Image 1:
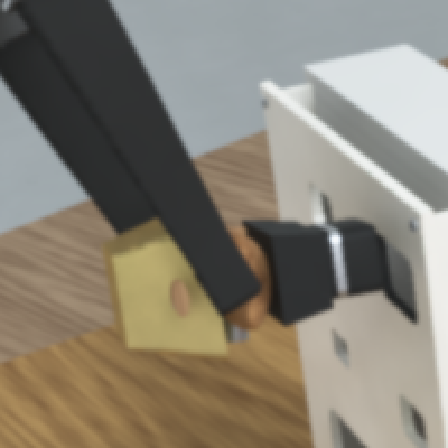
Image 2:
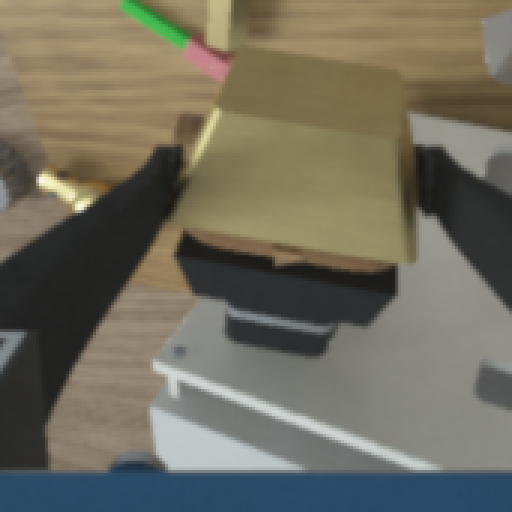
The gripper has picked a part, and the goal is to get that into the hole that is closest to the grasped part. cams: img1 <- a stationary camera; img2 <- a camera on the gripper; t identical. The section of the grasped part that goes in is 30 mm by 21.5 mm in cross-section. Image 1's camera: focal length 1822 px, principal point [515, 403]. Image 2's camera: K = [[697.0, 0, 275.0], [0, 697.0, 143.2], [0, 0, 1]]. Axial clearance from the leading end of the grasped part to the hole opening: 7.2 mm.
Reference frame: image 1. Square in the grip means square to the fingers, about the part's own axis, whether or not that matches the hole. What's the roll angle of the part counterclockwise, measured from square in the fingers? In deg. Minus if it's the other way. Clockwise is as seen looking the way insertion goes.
-8.9
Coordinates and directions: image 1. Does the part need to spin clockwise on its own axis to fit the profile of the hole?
Yes
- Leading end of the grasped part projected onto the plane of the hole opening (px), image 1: [391, 248]
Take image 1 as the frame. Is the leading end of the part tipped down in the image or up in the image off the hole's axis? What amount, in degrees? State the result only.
5.1° down
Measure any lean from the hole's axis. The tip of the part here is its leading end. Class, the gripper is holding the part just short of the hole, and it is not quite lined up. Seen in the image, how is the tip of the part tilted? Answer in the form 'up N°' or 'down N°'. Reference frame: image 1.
down 5.1°
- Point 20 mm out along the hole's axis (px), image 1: [337, 293]
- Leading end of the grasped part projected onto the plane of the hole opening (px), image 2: [279, 339]
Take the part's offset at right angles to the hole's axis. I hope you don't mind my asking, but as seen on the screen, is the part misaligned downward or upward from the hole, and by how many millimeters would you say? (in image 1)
Upward, 9.7 mm
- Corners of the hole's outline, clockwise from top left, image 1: [373, 229], [411, 262], [419, 329], [381, 293]
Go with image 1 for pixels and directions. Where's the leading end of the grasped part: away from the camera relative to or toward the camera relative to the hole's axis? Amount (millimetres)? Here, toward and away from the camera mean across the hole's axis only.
3.1 mm toward
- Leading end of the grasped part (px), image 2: [279, 322]
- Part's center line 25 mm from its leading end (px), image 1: [292, 266]
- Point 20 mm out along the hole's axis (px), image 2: [288, 265]
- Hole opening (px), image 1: [396, 278]
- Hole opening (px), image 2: [288, 314]
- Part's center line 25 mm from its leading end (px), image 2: [287, 262]
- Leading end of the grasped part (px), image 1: [370, 253]
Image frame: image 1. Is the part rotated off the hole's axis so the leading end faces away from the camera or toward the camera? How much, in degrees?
5.5° toward
